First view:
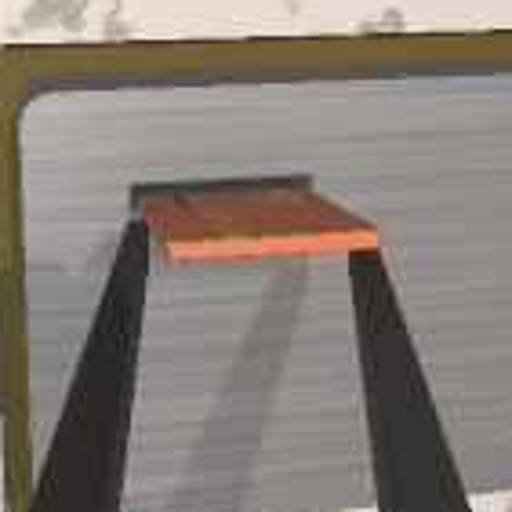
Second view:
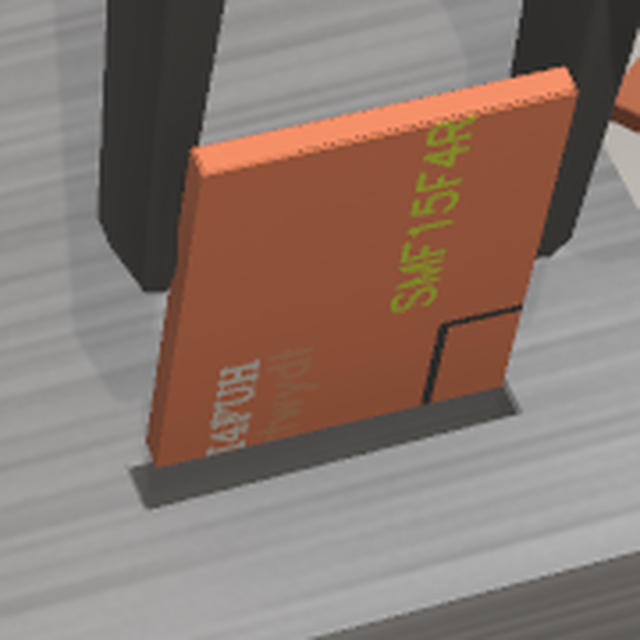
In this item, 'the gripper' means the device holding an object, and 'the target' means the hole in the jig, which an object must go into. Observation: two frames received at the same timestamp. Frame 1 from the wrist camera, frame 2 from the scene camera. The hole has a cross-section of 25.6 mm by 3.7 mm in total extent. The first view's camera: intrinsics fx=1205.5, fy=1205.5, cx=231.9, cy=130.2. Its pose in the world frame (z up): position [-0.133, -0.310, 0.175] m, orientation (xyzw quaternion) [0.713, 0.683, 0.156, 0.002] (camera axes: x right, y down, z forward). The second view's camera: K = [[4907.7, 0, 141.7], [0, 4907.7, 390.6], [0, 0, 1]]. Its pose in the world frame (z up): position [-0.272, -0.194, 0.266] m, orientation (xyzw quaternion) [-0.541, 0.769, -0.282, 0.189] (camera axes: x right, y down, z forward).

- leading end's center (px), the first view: x=223, y=199
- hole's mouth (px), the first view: x=222, y=193
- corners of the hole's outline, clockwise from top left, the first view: x=130, y=185, x=311, y=175, x=311, y=200, x=130, y=211
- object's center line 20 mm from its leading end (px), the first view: x=253, y=226
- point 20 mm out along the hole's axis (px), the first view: x=257, y=236
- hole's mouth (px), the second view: x=324, y=438
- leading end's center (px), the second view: x=325, y=415
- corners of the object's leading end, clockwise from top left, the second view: x=145, y=443, x=490, y=362, x=502, y=387, x=155, y=469
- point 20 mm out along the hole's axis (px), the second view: x=338, y=234
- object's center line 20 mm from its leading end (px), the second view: x=362, y=236
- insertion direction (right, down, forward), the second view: [-0.01, 0.64, 0.77]
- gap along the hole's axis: 0.16 cm
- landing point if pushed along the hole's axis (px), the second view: x=323, y=431
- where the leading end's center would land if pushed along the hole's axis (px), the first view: x=221, y=196
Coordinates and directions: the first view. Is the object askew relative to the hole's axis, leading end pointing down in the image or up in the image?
down
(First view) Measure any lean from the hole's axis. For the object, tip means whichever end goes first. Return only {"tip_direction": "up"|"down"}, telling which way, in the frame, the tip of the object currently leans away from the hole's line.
{"tip_direction": "down"}
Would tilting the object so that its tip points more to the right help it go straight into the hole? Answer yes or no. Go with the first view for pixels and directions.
no
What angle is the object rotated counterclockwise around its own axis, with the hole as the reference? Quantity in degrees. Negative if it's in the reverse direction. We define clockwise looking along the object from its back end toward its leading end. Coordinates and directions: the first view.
0
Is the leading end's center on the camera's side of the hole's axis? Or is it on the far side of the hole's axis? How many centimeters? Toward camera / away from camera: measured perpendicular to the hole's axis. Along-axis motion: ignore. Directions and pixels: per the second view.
0.05 cm to the far side
